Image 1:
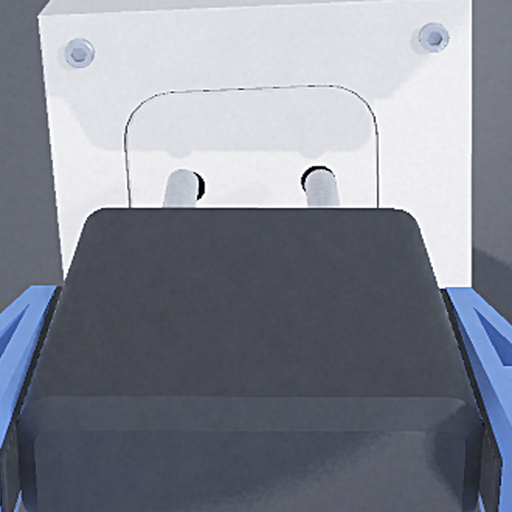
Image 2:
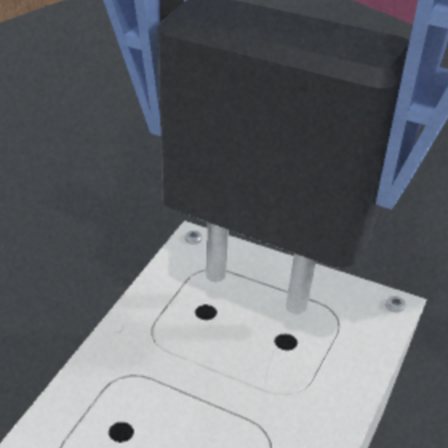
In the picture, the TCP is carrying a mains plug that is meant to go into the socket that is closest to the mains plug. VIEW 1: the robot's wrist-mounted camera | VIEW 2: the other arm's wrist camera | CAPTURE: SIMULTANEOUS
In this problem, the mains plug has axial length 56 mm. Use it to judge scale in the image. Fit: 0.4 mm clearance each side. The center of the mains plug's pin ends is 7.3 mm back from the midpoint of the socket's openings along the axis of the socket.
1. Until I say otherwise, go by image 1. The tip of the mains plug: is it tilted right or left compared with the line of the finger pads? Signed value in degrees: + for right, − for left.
0
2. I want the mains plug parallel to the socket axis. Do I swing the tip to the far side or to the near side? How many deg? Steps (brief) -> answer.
If it were straight, the mains plug would be seen about 24° from end-on
It's seen about 26° from end-on
Its back end leans 26 - 24 = 2° to the far side, so its tip points to the near side
Final answer: 2 degrees to the far side
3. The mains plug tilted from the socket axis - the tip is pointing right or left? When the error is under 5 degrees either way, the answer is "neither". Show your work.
Tip at (251, 182)
50 mm back along its center line: (250, 427)
If it were straight, that would be at (250, 414)
The difference has a component of 0.5 px left
At about 11.08 px/mm, that's 0.5 / 11.08 = 0.0 mm
Its back end leans asin(0.0 / 50) = 0° that way
Final answer: neither
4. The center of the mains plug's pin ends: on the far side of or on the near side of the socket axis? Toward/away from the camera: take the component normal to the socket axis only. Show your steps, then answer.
Image 1: tip at (251, 182), socket at (253, 184)
Image 2: tip at (254, 292), socket at (245, 326)
Let g be the gap along the axis, d the offset away from image 1's camera, and s the offset to the right in image 1
s ≈ -0.2 mm
In image 1 it looks -0.3 mm out along the axis: 0.41 g + 0.91 d = -0.3
In image 2 it looks 7.6 mm out along the axis: 0.69 g - 0.67 d - 0.28 s = 7.6
Solving: g = 7.4 mm, d = -3.7 mm
Final answer: near side
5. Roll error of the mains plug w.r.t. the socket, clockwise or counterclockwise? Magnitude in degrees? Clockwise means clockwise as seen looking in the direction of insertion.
3 degrees clockwise
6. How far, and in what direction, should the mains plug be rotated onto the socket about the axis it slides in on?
3 degrees counterclockwise
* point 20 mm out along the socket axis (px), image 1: (253, 250)
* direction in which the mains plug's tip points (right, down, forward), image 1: [0.00, -0.26, 0.97]
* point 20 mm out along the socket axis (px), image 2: (253, 256)
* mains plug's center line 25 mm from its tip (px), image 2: (265, 196)
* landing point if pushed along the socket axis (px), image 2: (251, 316)
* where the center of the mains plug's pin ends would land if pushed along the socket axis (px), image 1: (251, 160)
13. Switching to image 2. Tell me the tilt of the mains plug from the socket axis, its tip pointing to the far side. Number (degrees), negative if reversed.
1
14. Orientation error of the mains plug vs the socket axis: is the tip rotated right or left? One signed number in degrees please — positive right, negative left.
1
